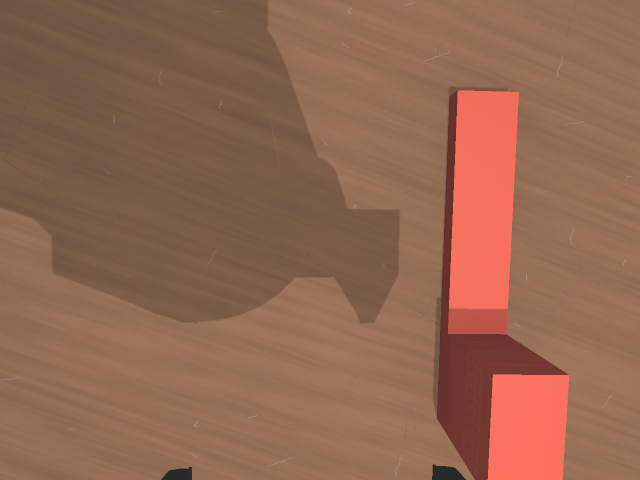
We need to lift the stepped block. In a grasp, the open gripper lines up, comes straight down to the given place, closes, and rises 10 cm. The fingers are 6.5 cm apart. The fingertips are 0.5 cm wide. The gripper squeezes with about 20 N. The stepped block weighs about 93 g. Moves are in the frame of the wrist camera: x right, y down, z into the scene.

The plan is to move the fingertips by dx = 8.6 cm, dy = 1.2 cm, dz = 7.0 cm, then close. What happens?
It's held firmly, and lifts cleanly.
